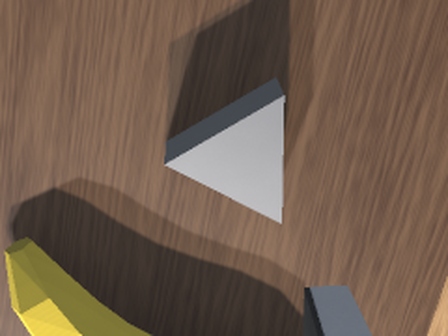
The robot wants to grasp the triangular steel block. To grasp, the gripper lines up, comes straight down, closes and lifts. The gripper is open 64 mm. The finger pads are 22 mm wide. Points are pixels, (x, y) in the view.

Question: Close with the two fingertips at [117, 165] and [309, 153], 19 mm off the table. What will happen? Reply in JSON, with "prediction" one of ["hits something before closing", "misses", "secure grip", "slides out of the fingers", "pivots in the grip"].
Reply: {"prediction": "secure grip"}
